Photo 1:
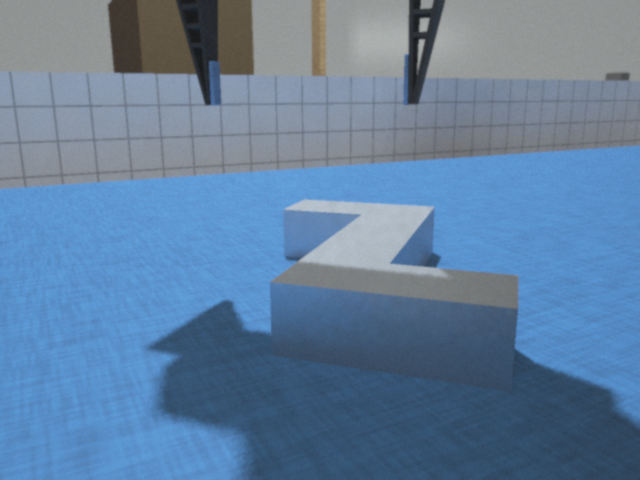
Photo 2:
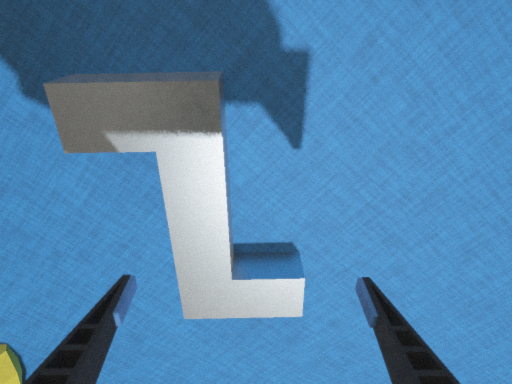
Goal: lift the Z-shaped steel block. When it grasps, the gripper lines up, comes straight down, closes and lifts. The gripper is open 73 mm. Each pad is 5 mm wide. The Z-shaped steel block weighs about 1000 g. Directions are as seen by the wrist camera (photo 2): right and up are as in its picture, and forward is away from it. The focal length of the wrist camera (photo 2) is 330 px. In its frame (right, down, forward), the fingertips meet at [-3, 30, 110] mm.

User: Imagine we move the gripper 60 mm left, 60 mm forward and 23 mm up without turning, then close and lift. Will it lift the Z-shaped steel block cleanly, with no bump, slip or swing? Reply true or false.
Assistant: false
